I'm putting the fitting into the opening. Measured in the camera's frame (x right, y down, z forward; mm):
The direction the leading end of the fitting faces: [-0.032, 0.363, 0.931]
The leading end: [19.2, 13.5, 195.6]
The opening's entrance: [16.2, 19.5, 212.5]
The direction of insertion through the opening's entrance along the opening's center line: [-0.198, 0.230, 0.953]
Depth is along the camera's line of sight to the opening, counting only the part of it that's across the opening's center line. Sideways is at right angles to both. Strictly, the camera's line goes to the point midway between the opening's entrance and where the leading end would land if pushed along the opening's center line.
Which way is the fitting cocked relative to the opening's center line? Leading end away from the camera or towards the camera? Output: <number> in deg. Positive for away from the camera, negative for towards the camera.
+4.6
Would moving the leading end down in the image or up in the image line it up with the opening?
Down
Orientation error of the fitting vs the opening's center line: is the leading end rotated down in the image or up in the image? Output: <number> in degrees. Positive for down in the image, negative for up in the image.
+11.4
